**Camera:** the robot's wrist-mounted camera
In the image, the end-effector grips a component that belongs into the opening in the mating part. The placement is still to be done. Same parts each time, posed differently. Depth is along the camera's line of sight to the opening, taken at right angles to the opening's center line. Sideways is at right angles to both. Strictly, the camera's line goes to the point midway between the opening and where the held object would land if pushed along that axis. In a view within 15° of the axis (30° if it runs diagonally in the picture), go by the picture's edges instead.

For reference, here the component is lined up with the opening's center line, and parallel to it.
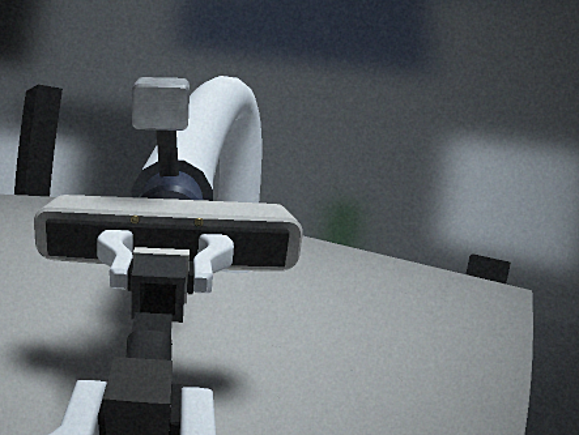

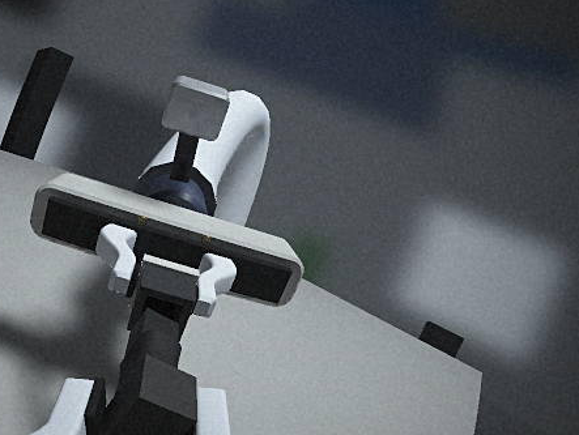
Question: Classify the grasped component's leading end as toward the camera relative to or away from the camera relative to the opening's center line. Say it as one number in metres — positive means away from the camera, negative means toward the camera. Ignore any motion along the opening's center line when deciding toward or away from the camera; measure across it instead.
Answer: -0.0016
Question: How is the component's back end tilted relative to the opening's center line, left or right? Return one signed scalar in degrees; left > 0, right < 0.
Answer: 0.0
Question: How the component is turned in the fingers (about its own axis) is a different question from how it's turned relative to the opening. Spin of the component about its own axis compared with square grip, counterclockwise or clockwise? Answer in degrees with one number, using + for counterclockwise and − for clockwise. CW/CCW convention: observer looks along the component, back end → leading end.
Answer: -28.5
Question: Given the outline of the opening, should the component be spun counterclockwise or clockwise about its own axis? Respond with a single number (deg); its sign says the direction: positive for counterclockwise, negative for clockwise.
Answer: +13.4
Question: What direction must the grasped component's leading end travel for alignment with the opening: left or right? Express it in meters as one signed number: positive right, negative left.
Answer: +0.0016
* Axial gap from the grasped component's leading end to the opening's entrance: 0.0100 m

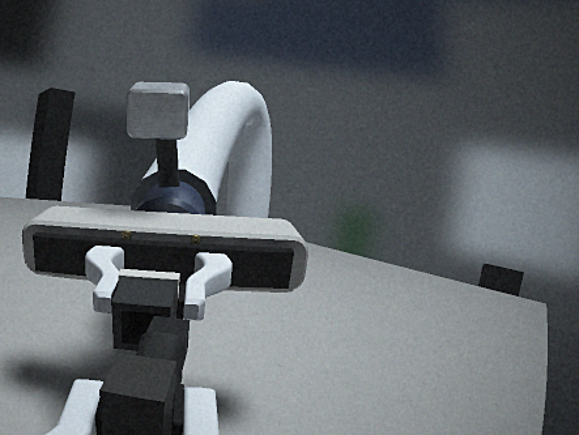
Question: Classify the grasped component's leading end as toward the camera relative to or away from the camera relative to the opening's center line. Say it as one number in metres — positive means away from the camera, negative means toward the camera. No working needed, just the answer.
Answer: -0.0030
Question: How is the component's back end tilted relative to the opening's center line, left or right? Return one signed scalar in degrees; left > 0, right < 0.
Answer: +6.2
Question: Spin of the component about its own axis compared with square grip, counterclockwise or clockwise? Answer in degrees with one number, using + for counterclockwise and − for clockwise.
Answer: -0.2
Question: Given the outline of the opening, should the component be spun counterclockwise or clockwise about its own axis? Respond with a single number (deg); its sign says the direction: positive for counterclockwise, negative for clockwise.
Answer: -0.2
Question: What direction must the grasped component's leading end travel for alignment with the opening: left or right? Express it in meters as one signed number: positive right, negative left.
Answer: -0.0102
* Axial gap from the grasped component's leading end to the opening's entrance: 0.0029 m

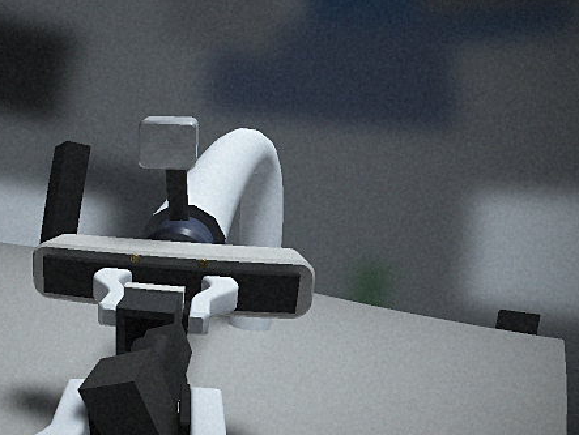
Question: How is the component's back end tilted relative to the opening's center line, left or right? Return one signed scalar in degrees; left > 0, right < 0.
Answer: +3.5
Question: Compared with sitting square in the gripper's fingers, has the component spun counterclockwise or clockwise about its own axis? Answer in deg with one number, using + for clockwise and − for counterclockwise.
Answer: -22.1
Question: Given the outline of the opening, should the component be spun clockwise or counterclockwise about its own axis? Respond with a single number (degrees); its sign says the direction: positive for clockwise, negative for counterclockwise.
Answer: +22.3
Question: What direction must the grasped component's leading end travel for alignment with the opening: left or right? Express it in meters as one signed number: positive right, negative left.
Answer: -0.0088
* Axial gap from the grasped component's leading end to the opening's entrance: 0.0017 m

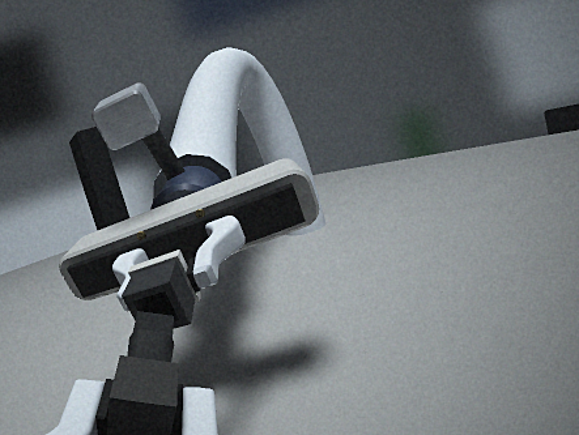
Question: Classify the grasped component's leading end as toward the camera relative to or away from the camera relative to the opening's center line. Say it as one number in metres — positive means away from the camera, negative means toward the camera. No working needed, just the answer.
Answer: -0.0045
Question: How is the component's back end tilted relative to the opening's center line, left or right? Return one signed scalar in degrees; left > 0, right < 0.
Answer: -5.1
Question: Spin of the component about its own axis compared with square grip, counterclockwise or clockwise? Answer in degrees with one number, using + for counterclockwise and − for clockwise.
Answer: -5.5
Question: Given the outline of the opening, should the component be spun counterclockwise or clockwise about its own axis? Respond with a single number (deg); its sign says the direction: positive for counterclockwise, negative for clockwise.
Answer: +31.5
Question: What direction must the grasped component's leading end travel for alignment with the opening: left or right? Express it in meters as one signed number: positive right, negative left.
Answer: -0.0010
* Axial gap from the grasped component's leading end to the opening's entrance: 0.0163 m

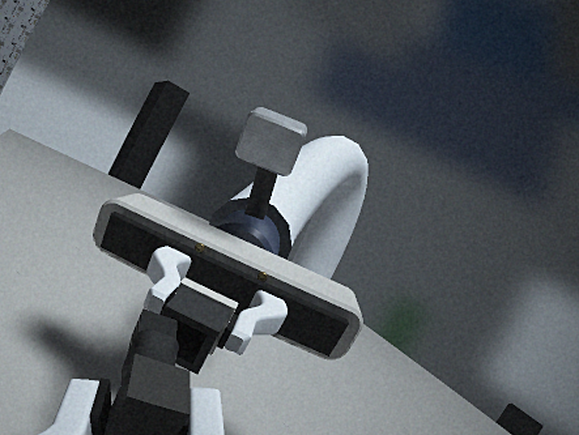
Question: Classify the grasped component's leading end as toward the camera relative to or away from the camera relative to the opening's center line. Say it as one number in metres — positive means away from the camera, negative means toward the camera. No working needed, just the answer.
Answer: -0.0004
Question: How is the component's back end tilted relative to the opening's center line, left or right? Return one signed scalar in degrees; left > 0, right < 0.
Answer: -18.0
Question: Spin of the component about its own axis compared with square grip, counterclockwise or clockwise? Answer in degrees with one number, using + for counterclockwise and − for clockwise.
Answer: -19.1
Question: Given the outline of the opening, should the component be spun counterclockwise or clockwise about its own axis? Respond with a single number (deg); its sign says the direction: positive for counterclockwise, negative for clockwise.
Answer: +1.2
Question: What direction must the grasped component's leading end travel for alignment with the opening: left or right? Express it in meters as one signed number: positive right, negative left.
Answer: +0.0102
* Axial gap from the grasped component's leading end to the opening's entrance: 0.0044 m
